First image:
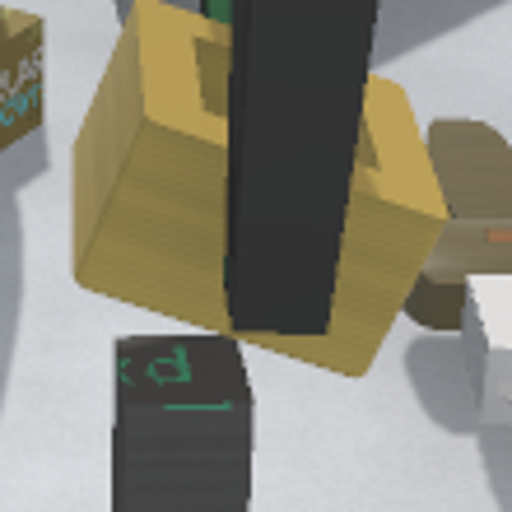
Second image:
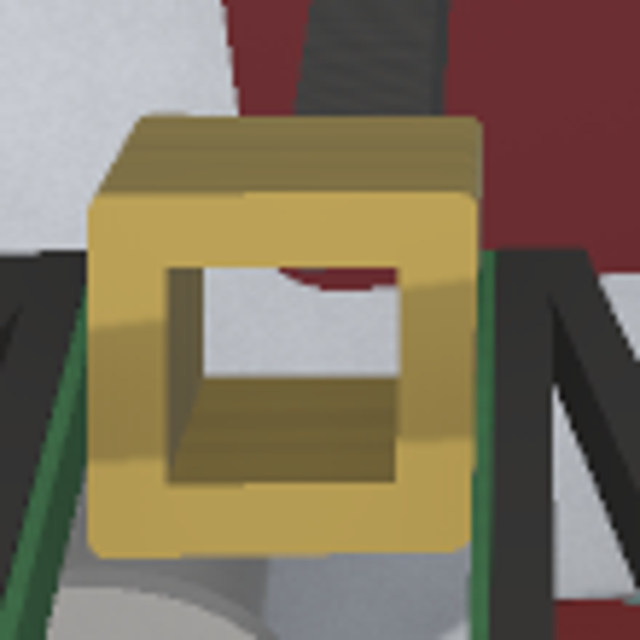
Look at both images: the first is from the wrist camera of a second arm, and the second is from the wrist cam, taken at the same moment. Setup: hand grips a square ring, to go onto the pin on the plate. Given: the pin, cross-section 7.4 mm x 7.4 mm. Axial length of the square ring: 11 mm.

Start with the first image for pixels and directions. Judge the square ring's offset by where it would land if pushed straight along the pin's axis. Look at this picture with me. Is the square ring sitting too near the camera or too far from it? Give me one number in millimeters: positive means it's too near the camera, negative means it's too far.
-2 mm

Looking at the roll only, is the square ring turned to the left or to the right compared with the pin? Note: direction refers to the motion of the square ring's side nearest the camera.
Left

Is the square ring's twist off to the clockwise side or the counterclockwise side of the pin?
clockwise

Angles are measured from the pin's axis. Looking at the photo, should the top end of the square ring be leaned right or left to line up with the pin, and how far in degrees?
Left, 20°

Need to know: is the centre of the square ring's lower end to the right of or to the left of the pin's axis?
Right

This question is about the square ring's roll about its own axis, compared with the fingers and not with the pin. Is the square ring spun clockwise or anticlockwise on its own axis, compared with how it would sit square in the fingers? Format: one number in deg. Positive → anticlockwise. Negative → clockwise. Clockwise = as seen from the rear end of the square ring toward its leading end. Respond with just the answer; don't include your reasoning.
0
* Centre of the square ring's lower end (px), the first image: [208, 258]
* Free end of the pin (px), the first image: [182, 368]
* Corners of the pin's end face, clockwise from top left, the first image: [113, 336], [236, 333], [254, 403], [125, 406]
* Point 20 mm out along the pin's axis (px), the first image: [191, 62]
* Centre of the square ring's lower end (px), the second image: [308, 277]
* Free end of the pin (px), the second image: [361, 214]
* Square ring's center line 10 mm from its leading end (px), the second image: [285, 366]
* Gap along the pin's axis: 6 mm
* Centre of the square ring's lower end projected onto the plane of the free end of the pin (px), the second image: [319, 193]
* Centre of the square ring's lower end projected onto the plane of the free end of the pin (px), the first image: [205, 348]
